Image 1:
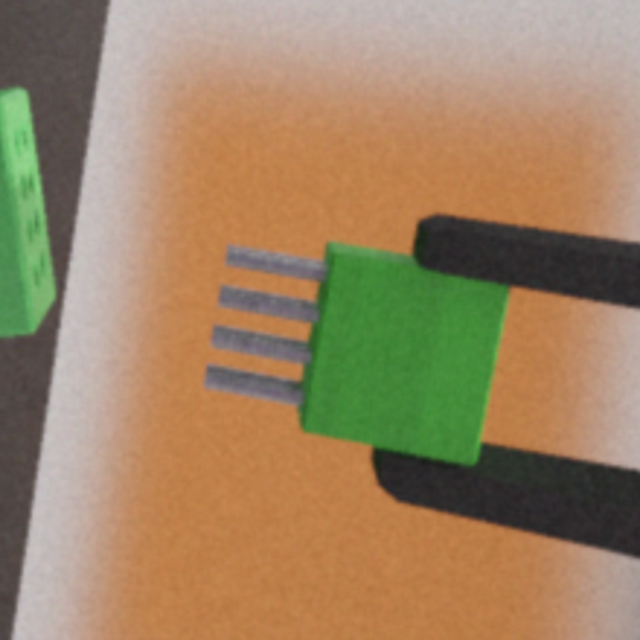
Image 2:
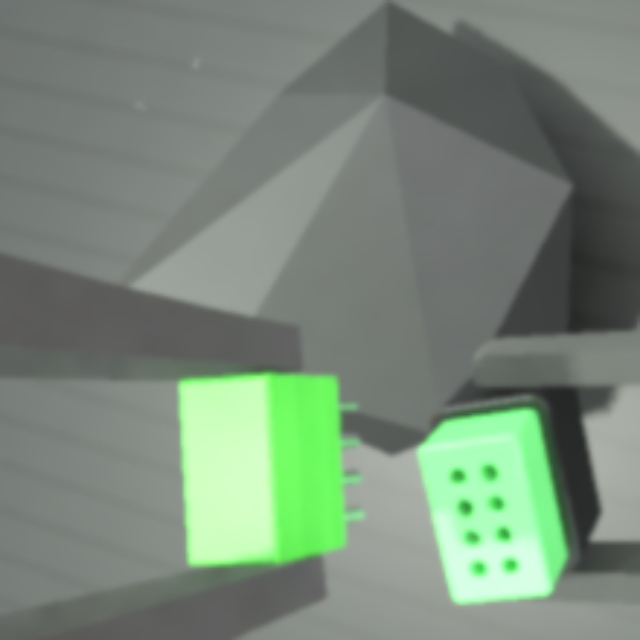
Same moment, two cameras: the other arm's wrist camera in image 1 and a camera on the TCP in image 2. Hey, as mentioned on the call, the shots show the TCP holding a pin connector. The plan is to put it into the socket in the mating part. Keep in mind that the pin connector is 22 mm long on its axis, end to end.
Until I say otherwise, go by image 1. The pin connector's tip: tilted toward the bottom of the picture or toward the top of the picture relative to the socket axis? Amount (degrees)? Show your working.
Tip at (215, 315)
20 mm back along its center line: (457, 359)
If it were straight, that would be at (461, 291)
The difference has a component of 67.9 px toward the bottom of the picture
At about 12.27 px/mm, that's 67.9 / 12.27 = 5.5 mm
Its tail end leans asin(5.5 / 20) = 16° that way, so its tip points toward the top of the picture
Answer: Up, 16°

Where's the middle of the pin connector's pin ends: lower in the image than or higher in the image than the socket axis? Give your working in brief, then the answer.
Tip at (215, 315), socket at (31, 205)
Gap along the axis ≈ 12.7 mm
Pushed straight in, it lands at (68, 329)
Its miss has a component of 126.2 px toward the bottom of the picture
Scale that way ≈ 12.14 px/mm
Offset = 126.2 / 12.14 = 10.4 mm
Answer: Lower

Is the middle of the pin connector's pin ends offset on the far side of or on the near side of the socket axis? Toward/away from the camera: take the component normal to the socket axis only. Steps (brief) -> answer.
Image 1: tip at (215, 315), socket at (31, 205)
Image 2: tip at (337, 459), socket at (483, 522)
Let g be the gap along the axis, d the offset away from image 1's camera, and s the offset downward in image 1
s ≈ 10.4 mm
In image 1 it looks 14.5 mm out along the axis: 0.98 g + 0.19 d - 0.01 s = 14.5
In image 2 it looks -14.9 mm across the axis (right is positive): -0.85 d - 0.53 s = -14.9
Solving: g = 12.8 mm, d = 11.0 mm
Answer: Far side

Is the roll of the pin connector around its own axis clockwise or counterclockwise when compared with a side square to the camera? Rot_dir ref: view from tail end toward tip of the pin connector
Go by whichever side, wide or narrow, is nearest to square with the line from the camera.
Counterclockwise

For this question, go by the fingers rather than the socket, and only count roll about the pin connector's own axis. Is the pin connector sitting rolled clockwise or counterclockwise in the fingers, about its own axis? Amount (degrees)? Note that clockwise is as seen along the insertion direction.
Clockwise, 3°

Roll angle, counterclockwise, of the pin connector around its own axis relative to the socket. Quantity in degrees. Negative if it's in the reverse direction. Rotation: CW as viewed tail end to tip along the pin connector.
-5

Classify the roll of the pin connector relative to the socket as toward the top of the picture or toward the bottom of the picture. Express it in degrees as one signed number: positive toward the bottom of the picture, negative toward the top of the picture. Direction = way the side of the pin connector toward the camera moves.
-5

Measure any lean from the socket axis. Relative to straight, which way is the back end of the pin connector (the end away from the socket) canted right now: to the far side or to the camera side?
Far side

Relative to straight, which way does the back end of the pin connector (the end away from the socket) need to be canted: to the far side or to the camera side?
Camera side

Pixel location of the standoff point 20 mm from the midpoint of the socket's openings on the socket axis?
(290, 176)

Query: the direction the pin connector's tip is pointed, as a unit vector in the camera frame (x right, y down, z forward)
[-0.97, -0.17, 0.15]

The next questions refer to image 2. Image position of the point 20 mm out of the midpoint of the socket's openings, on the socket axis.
(429, 602)

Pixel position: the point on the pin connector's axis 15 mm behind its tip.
(267, 467)

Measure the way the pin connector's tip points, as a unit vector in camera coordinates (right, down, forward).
[0.37, -0.04, 0.93]

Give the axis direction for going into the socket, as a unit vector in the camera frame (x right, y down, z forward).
[0.33, -0.32, 0.89]

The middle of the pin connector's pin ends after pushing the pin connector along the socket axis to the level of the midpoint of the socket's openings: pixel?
(380, 421)

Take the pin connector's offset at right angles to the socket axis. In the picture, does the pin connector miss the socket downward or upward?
It misses upward in the picture.
